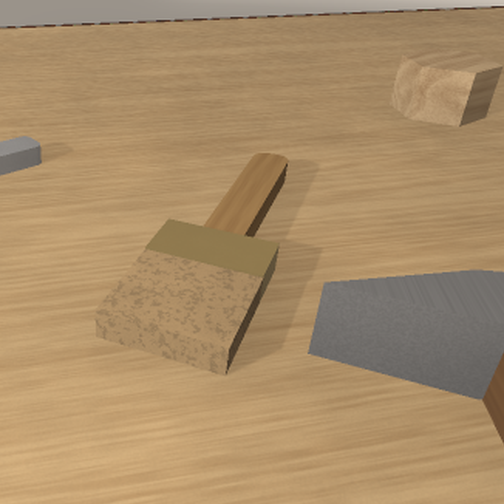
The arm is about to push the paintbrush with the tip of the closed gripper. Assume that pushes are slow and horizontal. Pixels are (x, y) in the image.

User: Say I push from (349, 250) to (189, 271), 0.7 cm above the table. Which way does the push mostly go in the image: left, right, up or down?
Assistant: left

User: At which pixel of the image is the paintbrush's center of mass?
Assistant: (217, 250)

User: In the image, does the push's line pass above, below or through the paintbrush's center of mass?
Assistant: Below it

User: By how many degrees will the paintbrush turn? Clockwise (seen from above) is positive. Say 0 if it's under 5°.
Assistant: 20
